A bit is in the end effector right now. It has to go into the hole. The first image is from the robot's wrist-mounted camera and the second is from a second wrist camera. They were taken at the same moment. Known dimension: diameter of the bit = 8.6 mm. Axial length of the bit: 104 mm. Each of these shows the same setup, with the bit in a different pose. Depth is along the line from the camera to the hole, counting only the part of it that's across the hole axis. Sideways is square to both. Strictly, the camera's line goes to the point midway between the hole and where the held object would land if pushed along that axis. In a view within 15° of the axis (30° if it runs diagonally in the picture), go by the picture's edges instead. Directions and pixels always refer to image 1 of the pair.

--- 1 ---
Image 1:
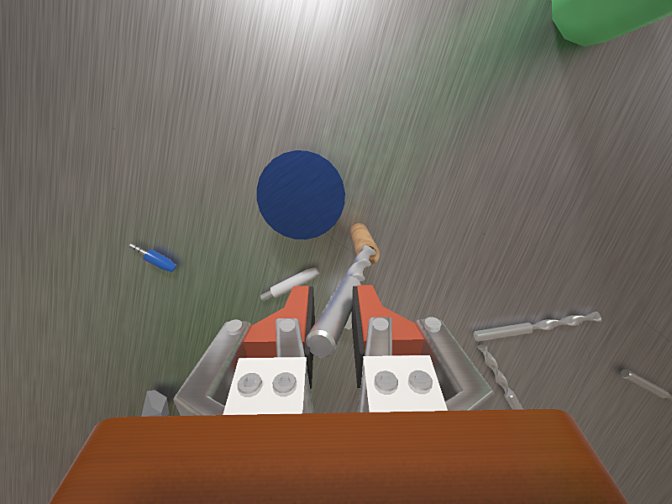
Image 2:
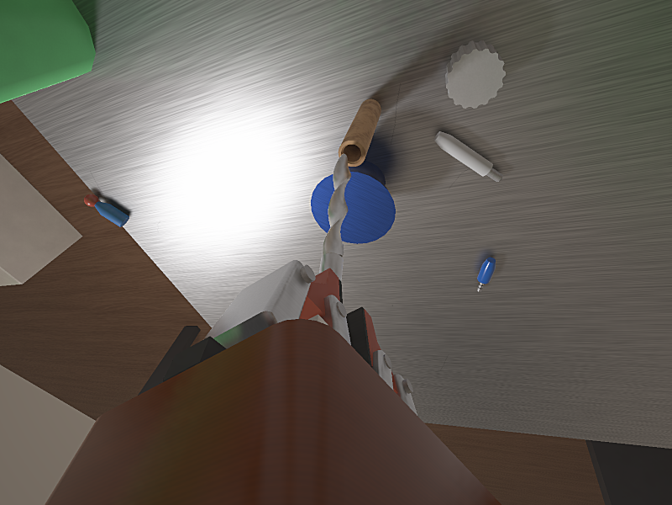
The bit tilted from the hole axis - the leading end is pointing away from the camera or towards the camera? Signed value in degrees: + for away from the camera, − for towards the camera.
7
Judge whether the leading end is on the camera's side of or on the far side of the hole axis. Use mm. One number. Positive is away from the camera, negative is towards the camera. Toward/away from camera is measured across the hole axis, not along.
-3.5
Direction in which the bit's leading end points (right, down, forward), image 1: [0.23, -0.26, 0.94]
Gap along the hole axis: 3.8 mm

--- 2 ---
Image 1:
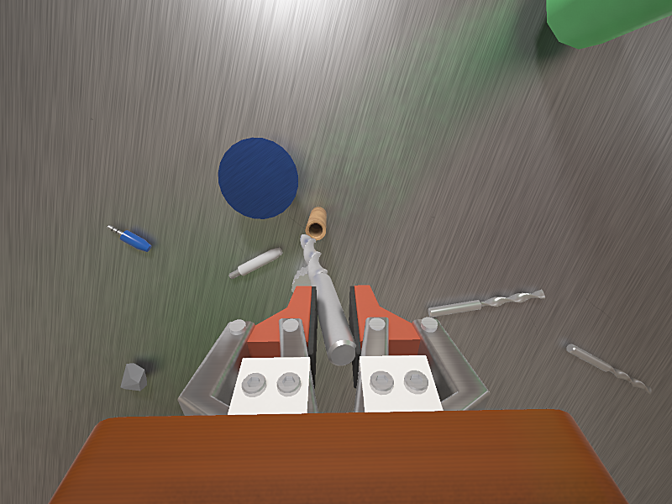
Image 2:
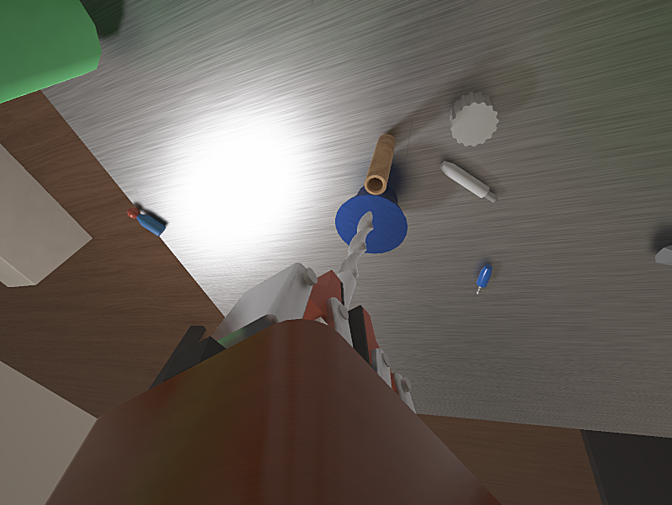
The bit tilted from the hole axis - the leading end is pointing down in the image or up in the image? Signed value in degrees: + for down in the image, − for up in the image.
-4
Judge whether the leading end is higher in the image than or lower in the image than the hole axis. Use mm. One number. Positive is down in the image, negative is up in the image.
-1.4
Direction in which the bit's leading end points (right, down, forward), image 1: [-0.18, -0.34, 0.92]
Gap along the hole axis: 29.2 mm

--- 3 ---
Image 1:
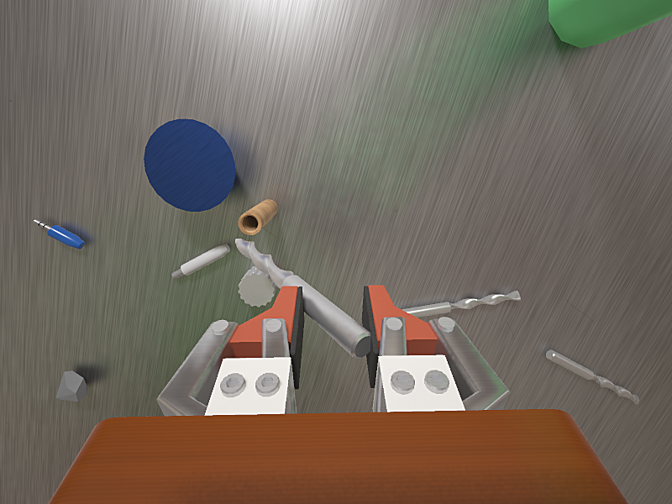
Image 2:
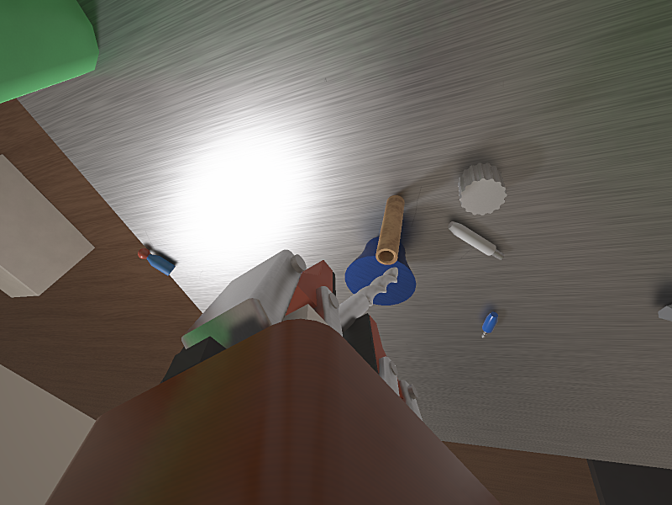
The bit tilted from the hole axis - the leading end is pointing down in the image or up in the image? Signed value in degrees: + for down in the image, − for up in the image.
-5
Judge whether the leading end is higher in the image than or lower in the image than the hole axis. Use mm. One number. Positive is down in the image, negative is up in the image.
7.0
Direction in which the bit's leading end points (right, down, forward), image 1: [-0.56, -0.31, 0.77]
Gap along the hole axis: 17.1 mm

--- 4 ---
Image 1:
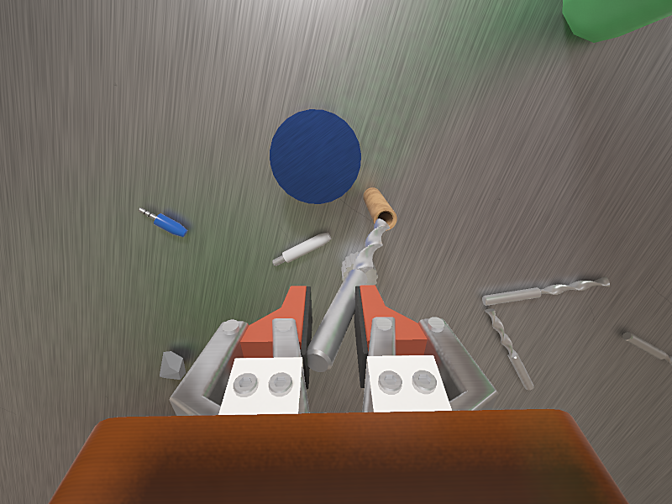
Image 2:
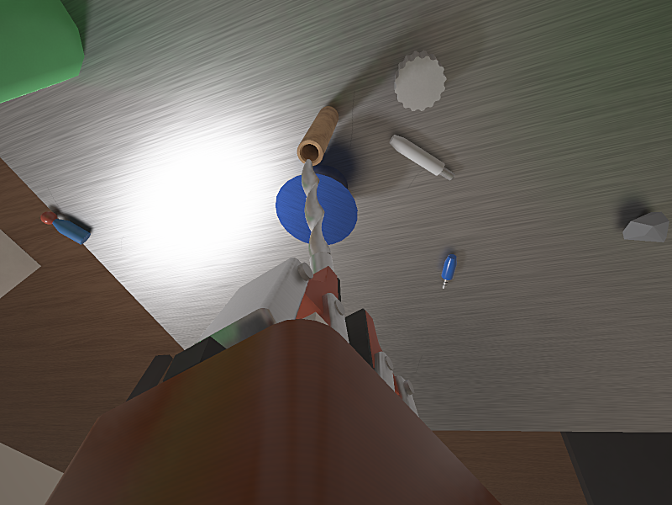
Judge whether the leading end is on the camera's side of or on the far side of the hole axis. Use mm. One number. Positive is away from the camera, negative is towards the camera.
-1.8
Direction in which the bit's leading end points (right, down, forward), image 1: [0.30, -0.45, 0.84]
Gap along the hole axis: 10.0 mm

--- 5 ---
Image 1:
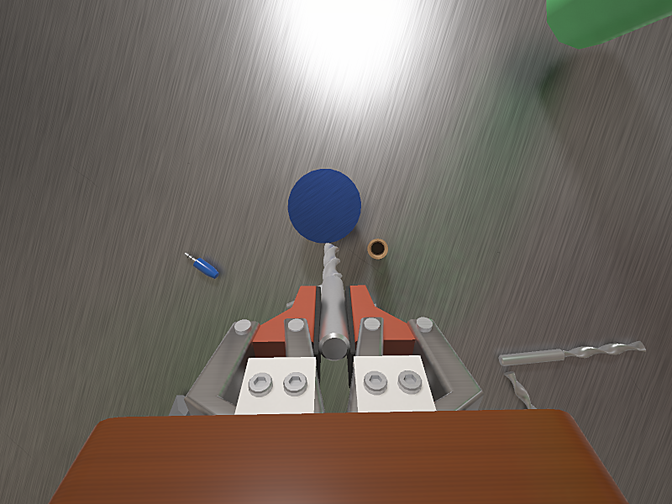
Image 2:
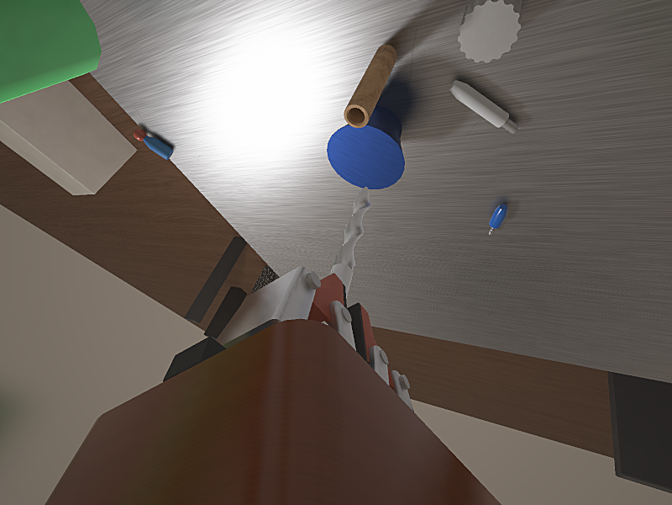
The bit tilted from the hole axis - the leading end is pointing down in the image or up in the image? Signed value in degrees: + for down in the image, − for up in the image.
-15
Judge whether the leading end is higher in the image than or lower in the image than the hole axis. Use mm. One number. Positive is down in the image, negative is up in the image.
-1.0
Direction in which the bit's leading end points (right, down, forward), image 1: [-0.02, -0.28, 0.96]
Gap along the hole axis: 30.6 mm

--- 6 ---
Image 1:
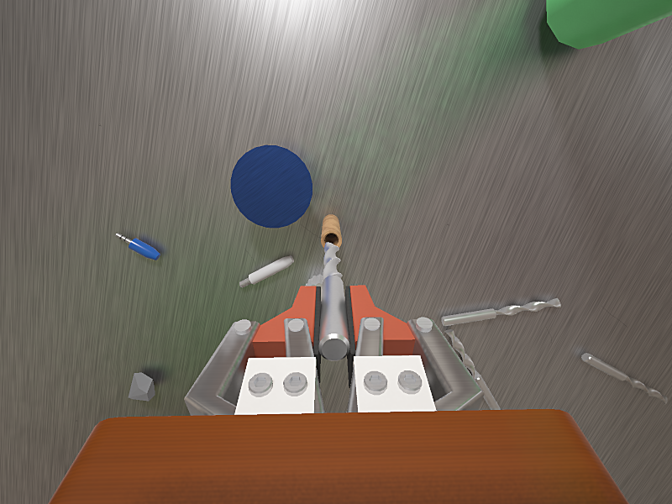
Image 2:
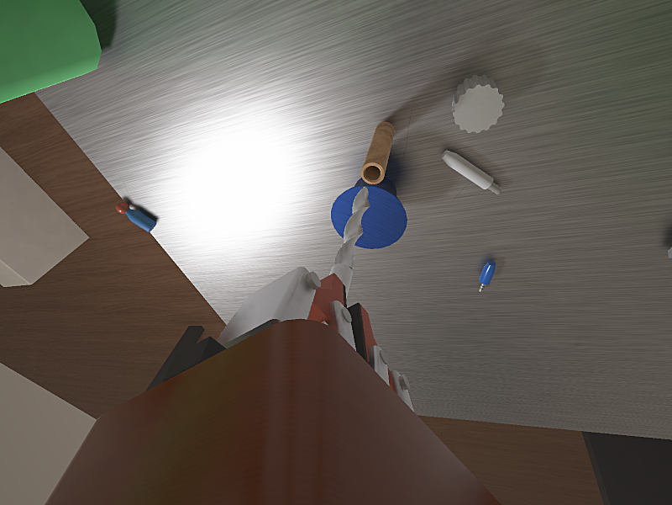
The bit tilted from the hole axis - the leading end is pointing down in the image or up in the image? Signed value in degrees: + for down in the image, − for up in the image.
0
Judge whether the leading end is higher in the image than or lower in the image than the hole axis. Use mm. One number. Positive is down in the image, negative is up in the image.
-1.4
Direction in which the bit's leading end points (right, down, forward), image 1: [-0.02, -0.28, 0.96]
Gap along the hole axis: 20.6 mm
